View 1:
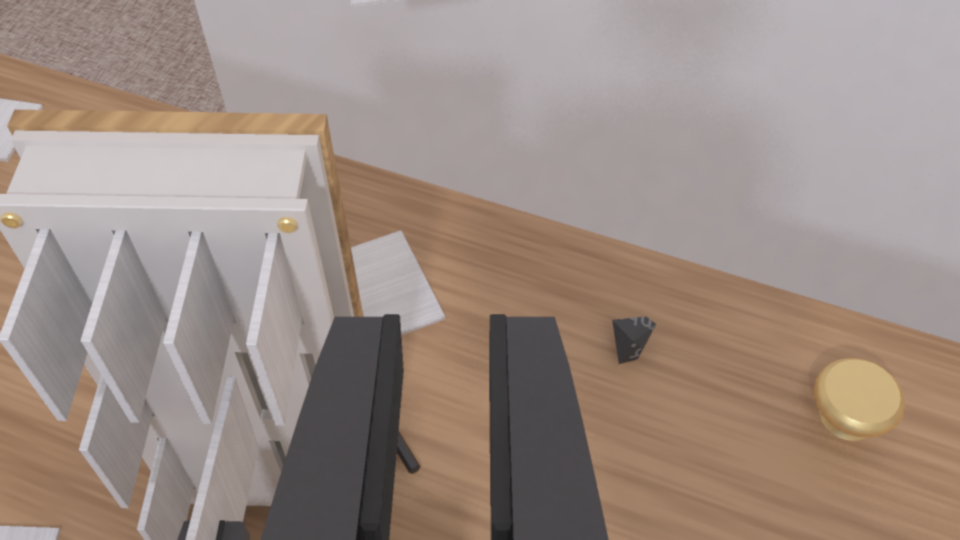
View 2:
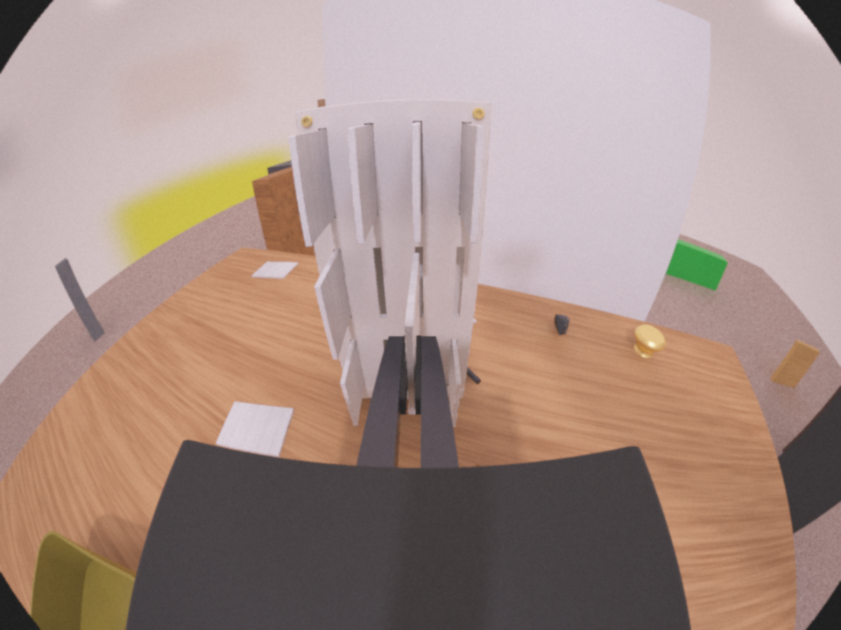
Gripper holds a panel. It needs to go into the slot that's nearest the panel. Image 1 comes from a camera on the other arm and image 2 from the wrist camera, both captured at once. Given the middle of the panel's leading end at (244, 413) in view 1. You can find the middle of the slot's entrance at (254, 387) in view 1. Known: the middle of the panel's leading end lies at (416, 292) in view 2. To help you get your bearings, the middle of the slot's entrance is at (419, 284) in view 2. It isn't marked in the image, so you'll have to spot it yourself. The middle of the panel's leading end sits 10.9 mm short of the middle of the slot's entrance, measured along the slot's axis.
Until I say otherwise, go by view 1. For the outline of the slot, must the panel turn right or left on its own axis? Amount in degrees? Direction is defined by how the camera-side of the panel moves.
0 deg
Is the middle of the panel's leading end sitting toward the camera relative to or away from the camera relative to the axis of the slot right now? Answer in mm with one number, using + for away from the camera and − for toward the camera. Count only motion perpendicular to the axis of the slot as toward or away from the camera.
-1.6
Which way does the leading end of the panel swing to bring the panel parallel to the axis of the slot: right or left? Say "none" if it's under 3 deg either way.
none
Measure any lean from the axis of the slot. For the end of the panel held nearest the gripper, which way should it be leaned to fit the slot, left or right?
right
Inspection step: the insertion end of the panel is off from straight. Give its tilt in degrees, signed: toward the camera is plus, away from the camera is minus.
-3°
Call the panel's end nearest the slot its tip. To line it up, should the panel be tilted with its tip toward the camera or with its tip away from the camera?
Tilt it 3° with its tip toward the camera.
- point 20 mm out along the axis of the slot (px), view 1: (243, 441)
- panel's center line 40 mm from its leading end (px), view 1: (217, 527)
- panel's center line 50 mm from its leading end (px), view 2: (411, 361)
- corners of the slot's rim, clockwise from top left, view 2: (414, 246), (423, 246), (423, 317), (416, 317)
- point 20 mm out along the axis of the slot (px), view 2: (418, 306)
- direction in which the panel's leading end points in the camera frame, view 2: [0.02, -0.57, 0.82]
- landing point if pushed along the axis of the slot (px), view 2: (417, 281)
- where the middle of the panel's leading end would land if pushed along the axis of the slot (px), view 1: (249, 384)
